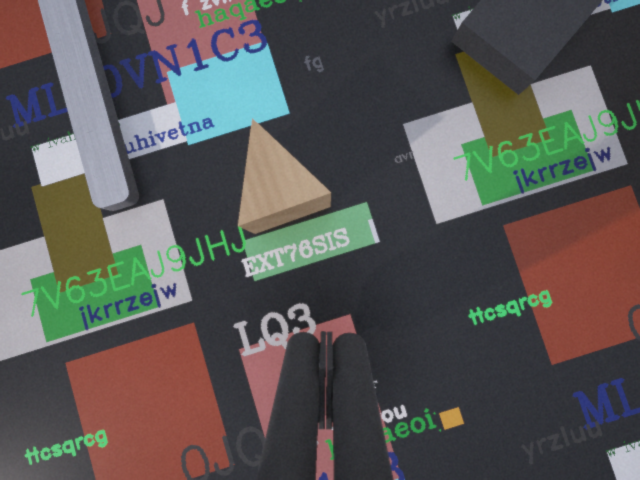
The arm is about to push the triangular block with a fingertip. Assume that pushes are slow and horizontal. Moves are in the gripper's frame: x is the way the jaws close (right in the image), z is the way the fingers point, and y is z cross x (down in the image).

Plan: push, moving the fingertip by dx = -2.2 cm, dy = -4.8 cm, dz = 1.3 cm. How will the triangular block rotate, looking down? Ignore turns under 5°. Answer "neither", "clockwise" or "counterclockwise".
clockwise

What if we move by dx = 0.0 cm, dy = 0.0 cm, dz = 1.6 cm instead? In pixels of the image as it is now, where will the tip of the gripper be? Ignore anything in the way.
(326, 336)
